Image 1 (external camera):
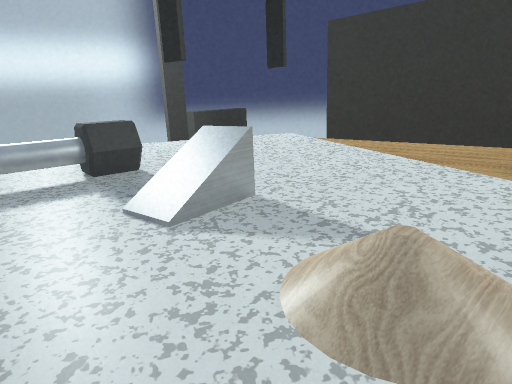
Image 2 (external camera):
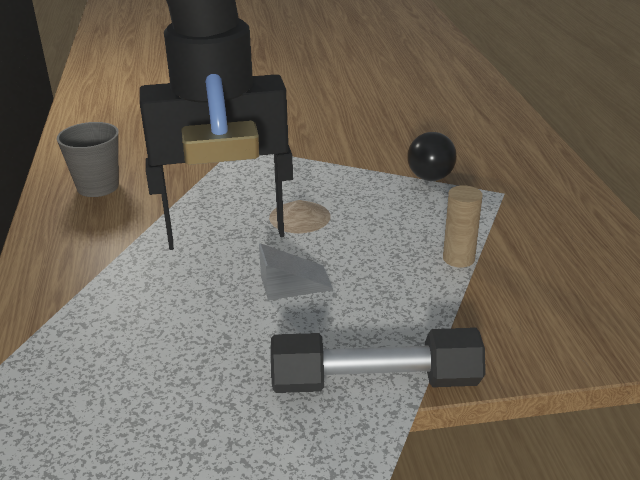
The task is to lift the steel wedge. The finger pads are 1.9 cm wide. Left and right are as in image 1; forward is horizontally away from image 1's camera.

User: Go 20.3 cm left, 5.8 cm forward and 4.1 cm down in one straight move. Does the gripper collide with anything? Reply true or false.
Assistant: false
